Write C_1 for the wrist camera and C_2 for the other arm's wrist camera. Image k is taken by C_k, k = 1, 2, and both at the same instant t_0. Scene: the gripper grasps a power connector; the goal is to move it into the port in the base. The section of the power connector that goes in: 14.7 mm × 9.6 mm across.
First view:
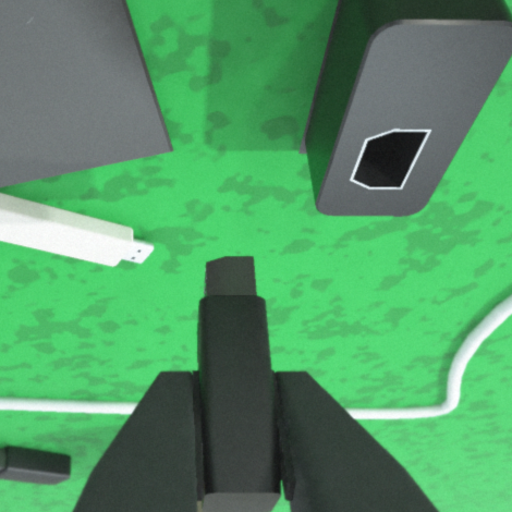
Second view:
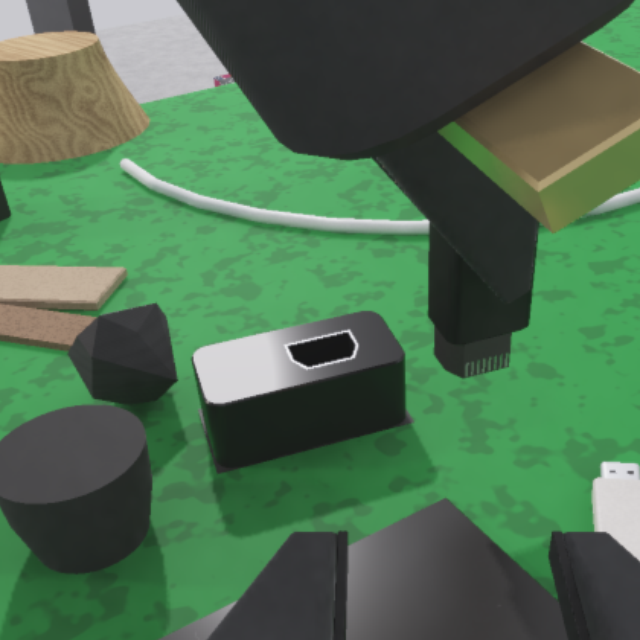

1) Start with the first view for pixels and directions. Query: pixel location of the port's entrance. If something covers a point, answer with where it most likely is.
[386, 160]
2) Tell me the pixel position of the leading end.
[227, 274]
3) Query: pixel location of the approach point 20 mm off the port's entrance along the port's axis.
[409, 248]
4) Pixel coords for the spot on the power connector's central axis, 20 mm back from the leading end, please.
[232, 361]
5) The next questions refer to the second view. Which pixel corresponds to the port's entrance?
[323, 350]
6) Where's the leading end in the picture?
[475, 360]
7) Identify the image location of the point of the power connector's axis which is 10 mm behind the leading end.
[477, 320]
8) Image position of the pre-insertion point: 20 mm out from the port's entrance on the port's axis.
[317, 276]
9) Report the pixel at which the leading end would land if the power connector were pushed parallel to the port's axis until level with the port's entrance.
[474, 396]
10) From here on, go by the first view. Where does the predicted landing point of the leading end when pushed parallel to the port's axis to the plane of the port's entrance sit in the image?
[225, 237]
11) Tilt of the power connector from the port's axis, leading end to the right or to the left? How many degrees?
0°
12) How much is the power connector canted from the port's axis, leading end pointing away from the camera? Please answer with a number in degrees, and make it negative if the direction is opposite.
0
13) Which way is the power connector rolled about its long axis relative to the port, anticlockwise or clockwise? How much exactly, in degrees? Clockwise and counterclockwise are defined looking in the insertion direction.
Anticlockwise, 1°
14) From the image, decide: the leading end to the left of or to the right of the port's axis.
Left
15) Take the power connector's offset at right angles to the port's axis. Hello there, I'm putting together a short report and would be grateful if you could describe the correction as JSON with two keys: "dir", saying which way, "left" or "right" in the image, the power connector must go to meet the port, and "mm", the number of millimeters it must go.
{"dir": "right", "mm": 34.0}
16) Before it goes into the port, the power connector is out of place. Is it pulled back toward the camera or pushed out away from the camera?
Pushed out
